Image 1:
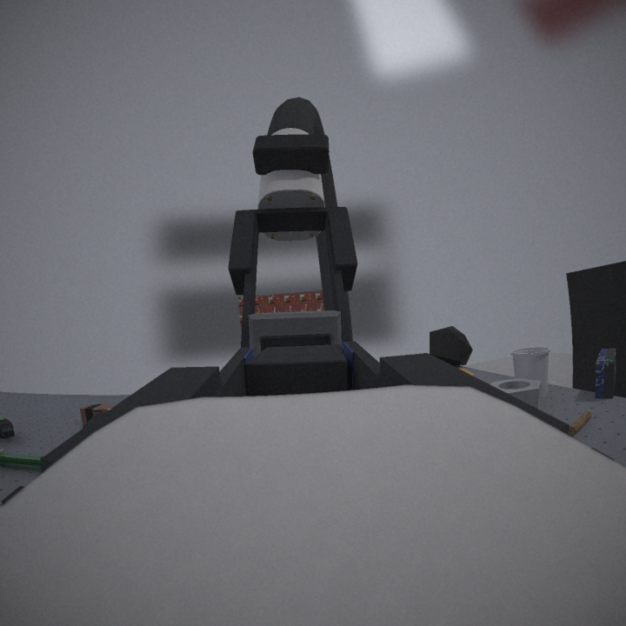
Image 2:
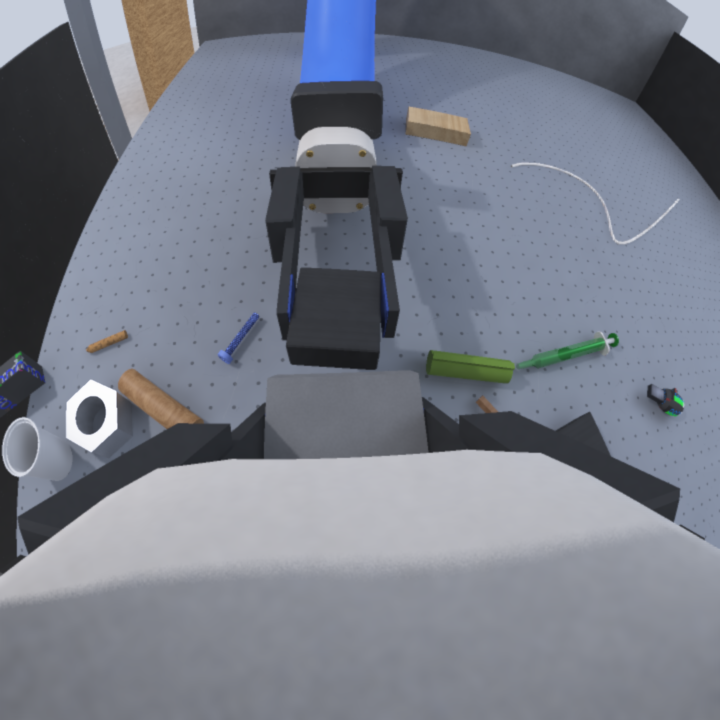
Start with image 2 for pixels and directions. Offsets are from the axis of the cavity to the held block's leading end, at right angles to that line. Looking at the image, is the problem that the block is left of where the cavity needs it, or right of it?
It's left of it.
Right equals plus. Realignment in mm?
4.0 mm
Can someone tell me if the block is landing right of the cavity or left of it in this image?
It's landing left of it.
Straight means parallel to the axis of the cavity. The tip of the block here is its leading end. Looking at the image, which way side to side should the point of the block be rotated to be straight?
Right
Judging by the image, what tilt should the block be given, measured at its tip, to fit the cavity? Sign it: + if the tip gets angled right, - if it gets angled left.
6°
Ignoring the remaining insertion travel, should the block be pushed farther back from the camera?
No.
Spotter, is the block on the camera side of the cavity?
No
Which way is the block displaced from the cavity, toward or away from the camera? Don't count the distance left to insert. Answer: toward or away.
away
